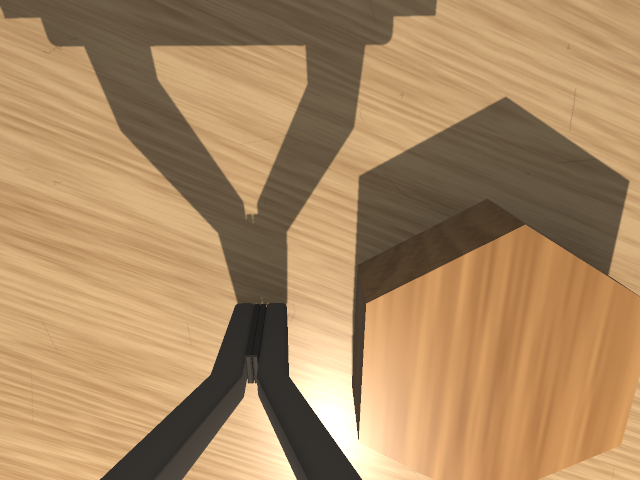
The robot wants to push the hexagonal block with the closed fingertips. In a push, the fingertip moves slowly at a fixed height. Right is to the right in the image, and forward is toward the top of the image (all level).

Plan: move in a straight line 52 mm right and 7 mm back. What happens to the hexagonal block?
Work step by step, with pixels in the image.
The push goes from (261, 316) to (427, 335).
In the image, it goes mostly right.
The center of mass is at (484, 351). Projected to the push's height, it's at (476, 339).
The push's line passes through the center of mass.
Pushing right, through the center of mass, slides it with almost no turn.
Answer: It slides along with almost no turn.

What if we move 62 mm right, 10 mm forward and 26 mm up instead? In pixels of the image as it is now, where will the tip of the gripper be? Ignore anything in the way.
(495, 327)

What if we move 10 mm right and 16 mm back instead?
(293, 360)

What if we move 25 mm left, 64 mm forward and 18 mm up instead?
(133, 103)
